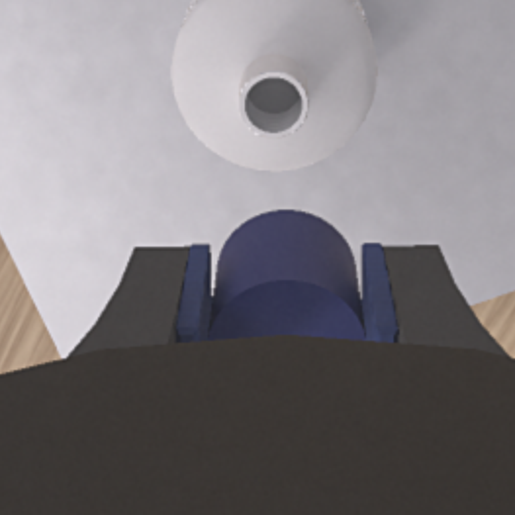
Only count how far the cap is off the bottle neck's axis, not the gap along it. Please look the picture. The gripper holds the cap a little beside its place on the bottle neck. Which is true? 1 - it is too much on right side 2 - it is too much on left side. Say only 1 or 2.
1
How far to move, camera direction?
2.7 mm toward the camera.
